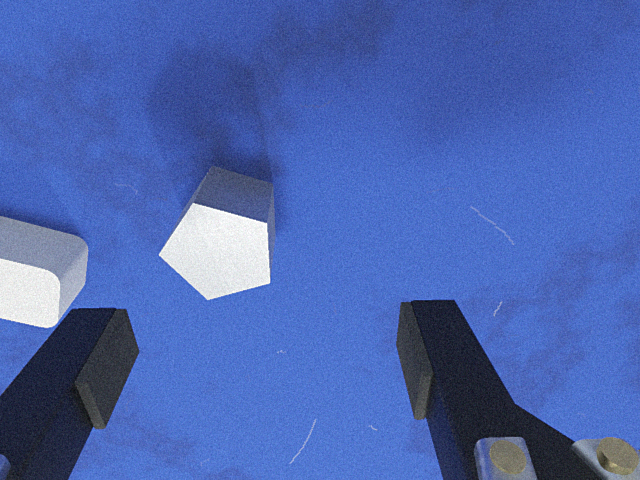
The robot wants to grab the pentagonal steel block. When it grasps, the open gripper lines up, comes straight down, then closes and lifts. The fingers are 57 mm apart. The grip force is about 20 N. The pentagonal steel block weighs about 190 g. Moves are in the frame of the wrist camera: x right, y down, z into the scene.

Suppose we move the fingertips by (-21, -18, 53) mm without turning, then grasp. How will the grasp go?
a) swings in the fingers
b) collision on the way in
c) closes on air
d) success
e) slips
d

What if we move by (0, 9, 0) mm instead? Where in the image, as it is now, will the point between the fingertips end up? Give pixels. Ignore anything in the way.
(265, 368)

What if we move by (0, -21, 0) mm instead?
(266, 229)

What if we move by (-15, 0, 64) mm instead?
(246, 291)

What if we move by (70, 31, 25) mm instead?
(531, 420)
